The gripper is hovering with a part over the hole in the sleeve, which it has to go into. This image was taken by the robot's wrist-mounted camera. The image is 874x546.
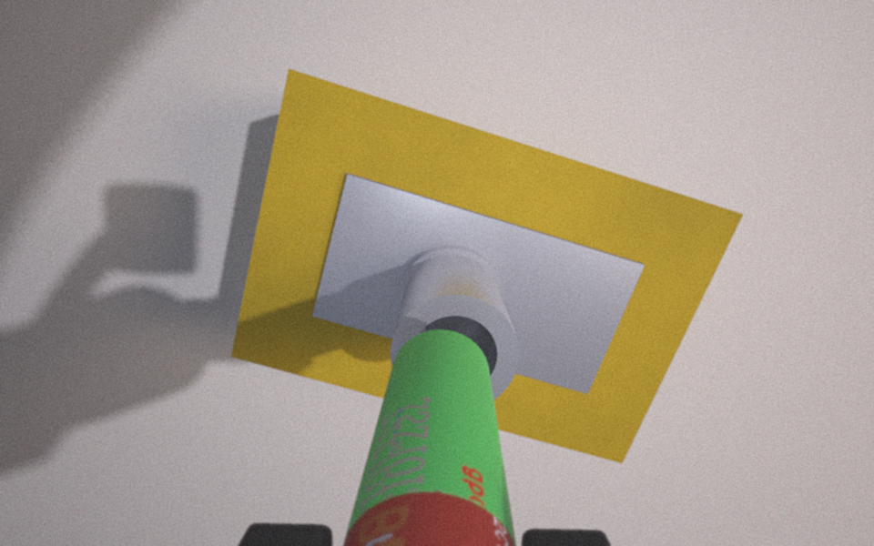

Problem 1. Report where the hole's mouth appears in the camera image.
[454, 355]
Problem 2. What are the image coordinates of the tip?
[440, 373]
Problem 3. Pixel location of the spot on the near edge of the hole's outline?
[453, 315]
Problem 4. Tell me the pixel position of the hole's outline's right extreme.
[497, 354]
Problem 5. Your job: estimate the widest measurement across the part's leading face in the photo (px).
97 px
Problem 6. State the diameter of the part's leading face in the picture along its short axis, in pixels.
87 px
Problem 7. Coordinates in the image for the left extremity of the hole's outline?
[412, 357]
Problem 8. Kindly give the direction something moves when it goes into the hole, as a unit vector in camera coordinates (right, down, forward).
[0.01, -0.27, 0.96]
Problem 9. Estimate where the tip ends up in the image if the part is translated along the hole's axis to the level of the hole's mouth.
[440, 343]
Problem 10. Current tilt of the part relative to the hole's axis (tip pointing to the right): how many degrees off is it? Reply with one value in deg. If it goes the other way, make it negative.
2
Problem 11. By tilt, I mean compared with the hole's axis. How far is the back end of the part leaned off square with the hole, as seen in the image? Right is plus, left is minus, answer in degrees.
-2°
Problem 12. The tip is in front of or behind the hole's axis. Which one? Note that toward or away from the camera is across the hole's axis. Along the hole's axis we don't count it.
In front
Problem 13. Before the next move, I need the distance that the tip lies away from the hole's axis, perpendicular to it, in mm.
4.9 mm
